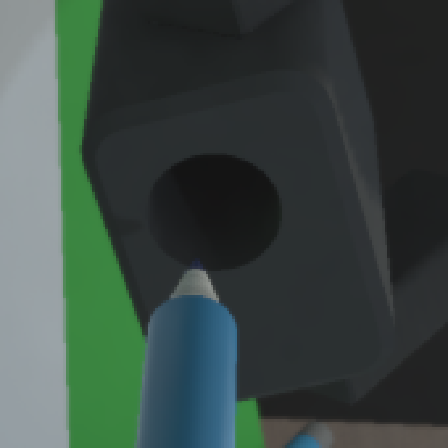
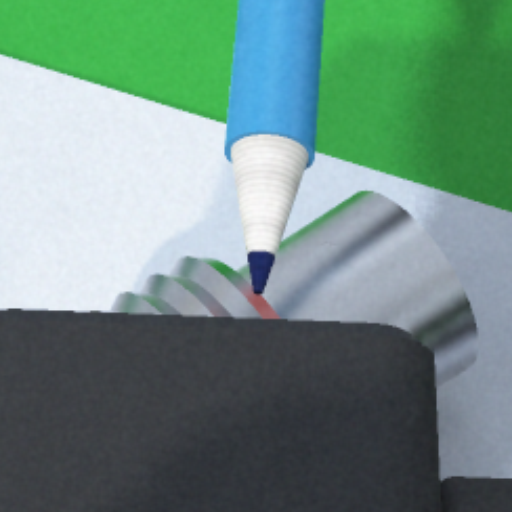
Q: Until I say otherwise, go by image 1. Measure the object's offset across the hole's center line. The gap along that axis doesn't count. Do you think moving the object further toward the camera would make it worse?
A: No
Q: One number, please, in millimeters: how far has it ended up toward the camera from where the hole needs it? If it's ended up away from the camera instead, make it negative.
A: -1 mm
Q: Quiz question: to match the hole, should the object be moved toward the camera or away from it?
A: Toward it
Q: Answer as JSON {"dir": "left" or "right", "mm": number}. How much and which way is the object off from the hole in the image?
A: {"dir": "left", "mm": 2}
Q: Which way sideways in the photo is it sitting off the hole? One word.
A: left
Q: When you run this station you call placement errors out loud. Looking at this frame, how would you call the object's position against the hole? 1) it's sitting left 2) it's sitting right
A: 1
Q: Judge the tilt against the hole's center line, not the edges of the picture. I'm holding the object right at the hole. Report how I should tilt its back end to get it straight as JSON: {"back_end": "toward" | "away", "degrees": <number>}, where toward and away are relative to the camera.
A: {"back_end": "away", "degrees": 3}
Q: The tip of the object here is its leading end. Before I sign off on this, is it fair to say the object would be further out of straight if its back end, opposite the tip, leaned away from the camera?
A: No
